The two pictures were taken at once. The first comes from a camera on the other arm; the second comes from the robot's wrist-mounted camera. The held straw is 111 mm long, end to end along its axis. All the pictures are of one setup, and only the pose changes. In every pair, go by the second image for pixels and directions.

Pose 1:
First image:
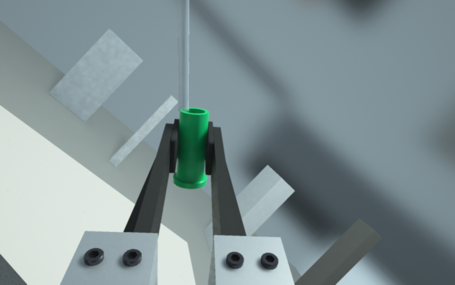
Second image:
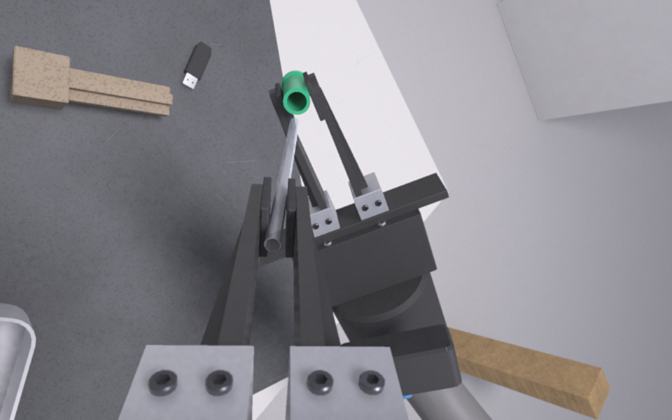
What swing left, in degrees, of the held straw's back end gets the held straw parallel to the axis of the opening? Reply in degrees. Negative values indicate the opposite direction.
-4
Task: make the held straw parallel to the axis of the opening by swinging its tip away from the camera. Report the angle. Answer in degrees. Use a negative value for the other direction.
-1
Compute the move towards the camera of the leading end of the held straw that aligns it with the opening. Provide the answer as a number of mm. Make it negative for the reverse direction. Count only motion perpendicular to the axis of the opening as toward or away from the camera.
9
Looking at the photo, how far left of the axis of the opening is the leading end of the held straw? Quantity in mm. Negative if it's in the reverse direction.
2
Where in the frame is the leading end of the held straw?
(294, 121)
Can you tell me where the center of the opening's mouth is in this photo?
(296, 101)

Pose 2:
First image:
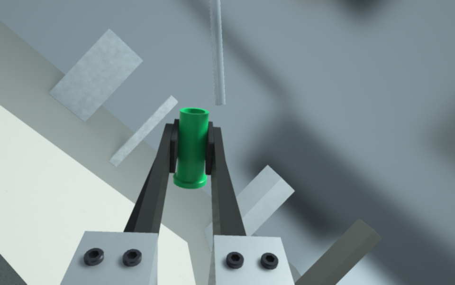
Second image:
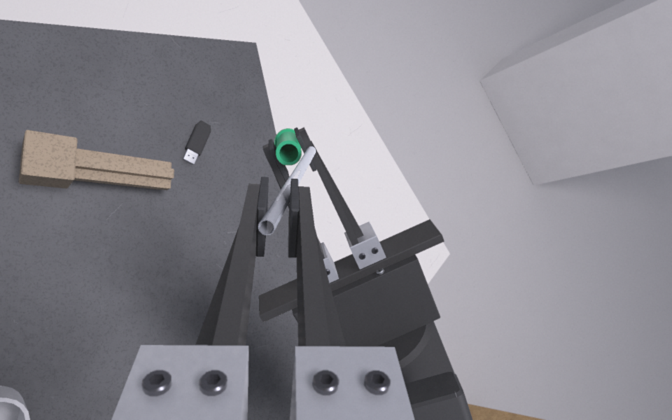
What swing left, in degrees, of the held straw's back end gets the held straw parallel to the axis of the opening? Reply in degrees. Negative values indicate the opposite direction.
-9
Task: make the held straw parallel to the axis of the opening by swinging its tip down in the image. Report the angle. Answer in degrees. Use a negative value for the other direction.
0
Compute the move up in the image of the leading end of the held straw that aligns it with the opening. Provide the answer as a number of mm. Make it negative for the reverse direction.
-2
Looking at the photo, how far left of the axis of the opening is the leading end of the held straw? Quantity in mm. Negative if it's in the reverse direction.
-11
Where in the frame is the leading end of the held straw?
(311, 150)
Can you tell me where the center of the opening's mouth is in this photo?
(288, 153)
